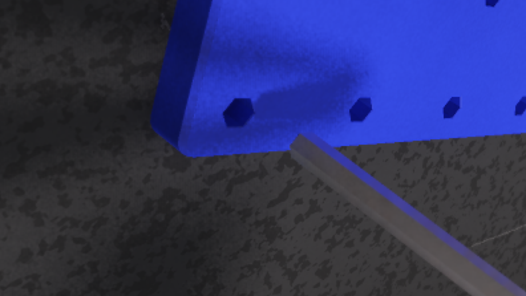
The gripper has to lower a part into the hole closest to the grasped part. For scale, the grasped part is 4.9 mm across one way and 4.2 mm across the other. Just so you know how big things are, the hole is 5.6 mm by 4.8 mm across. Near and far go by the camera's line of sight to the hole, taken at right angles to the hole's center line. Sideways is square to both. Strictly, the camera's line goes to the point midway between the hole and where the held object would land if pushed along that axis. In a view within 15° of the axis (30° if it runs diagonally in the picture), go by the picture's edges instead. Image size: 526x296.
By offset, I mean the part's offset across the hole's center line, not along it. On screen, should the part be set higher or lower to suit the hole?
lower

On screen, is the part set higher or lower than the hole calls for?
higher

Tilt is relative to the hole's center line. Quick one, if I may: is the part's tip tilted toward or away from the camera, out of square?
Toward

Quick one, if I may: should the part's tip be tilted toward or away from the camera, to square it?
Away

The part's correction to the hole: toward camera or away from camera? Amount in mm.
Toward camera, 3 mm.

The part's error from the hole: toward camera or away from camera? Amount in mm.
Away from camera, 3 mm.
